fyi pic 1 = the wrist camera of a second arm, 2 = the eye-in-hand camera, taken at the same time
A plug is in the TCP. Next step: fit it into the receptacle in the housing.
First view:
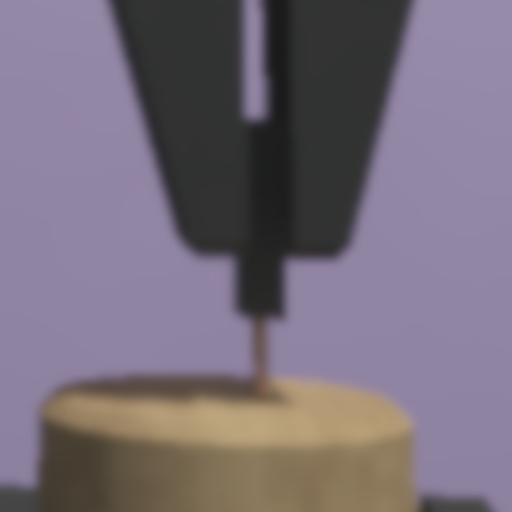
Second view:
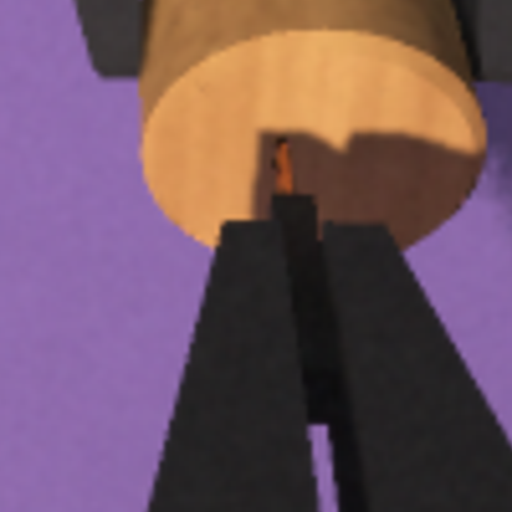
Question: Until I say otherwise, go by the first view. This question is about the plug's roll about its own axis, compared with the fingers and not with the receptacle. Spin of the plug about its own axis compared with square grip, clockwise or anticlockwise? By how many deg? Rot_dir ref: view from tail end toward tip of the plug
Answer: Can't tell exactly from this view: somewhere between 33° clockwise and 8° anticlockwise. A closer look or another angle would help.

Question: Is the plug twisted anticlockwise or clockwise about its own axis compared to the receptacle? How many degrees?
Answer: Can't tell exactly from this view: probably between 36° clockwise and 5° anticlockwise. A closer look or another angle would help.

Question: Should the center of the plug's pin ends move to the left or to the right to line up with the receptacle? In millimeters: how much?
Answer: 0 mm
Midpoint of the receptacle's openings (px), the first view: [261, 399]
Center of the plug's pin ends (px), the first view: [261, 392]
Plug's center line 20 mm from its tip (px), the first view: [256, 135]
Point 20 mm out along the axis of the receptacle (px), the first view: [255, 141]
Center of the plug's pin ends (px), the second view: [282, 158]
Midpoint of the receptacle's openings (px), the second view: [281, 153]
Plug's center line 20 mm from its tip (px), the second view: [311, 382]
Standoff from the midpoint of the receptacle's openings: 1 mm
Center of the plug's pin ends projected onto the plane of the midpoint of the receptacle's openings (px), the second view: [282, 153]
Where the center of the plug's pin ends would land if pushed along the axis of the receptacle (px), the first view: [261, 399]
